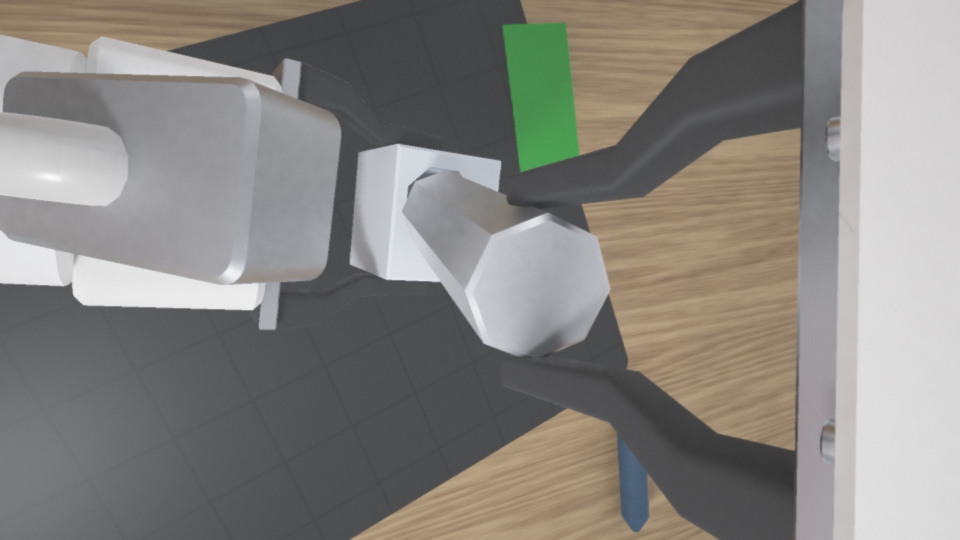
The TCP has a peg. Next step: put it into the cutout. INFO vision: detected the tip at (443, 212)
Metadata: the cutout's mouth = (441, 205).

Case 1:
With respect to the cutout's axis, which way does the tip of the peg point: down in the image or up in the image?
up

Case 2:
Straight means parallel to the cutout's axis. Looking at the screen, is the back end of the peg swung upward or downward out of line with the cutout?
downward

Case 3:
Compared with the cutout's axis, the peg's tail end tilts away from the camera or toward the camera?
toward

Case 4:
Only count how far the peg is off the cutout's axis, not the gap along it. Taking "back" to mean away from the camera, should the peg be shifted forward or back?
back

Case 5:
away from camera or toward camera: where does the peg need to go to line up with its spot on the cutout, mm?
away from camera, 4.9 mm

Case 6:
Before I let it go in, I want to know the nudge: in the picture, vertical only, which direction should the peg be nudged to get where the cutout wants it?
Up
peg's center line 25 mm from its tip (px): (457, 224)
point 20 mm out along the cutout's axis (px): (463, 207)
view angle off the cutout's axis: 24.6°
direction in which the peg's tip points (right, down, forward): [-0.26, -0.25, 0.93]
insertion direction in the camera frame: [-0.48, -0.12, 0.87]
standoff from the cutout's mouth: 13.0 mm
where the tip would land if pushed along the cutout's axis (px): (429, 211)
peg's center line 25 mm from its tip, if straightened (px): (474, 214)
